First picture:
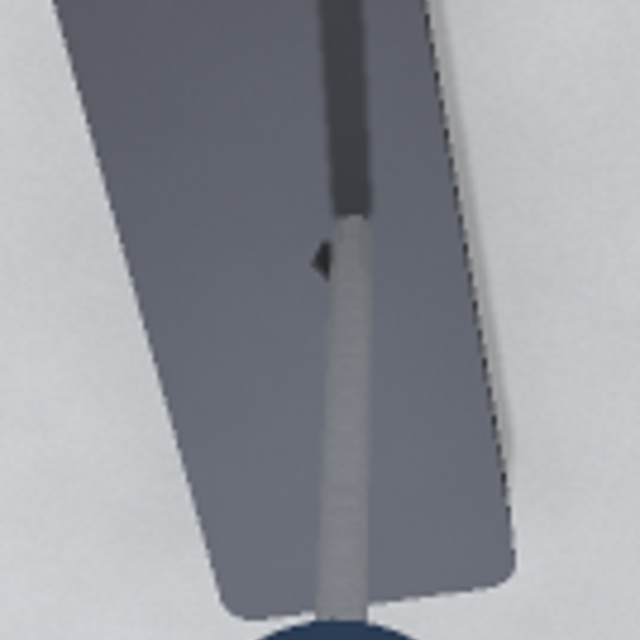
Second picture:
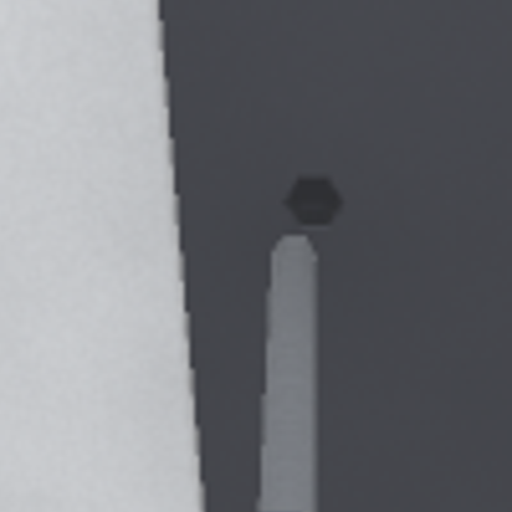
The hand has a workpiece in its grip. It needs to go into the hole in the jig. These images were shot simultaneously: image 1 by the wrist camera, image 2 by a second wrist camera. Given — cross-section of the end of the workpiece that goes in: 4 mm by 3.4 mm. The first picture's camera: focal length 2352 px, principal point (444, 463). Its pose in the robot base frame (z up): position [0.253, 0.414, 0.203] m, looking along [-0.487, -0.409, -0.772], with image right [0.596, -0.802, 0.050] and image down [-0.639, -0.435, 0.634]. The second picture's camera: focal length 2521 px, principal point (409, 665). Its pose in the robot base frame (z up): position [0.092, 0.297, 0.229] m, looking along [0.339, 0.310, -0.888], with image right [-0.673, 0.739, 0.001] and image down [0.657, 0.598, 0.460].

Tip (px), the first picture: (352, 230)
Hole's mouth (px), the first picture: (339, 260)
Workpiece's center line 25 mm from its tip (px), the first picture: (348, 375)
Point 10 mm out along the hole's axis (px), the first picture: (341, 319)
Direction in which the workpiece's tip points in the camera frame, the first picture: [-0.02, -0.59, 0.80]
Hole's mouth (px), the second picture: (313, 203)
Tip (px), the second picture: (294, 253)
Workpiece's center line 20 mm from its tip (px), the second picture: (291, 342)
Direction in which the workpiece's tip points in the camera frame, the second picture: [-0.03, -0.51, 0.86]
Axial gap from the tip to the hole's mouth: 0.13 cm
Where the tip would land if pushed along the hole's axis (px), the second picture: (294, 248)
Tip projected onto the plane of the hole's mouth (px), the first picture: (352, 222)

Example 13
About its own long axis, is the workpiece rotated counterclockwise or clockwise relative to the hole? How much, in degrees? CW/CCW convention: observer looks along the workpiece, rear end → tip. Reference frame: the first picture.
Can't tell exactly from this view: somewhere between 18 deg clockwise and 10 deg counterclockwise. A closer look or another angle would help.

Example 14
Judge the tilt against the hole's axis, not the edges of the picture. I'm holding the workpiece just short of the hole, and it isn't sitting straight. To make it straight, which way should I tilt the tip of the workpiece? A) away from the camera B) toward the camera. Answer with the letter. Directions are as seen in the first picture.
B

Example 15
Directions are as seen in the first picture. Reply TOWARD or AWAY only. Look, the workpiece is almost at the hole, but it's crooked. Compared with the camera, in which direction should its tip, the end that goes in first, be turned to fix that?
TOWARD

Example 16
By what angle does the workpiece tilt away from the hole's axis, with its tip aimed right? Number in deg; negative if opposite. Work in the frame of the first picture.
2

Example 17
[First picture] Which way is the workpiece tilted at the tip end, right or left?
Right

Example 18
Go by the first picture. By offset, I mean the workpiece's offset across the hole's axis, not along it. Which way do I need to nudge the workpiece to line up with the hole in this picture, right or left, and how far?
Left, 1.4 mm

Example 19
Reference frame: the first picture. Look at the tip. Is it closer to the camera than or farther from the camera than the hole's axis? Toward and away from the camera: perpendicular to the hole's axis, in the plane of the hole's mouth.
Closer

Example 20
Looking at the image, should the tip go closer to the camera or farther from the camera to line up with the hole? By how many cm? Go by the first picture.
0.44 cm farther
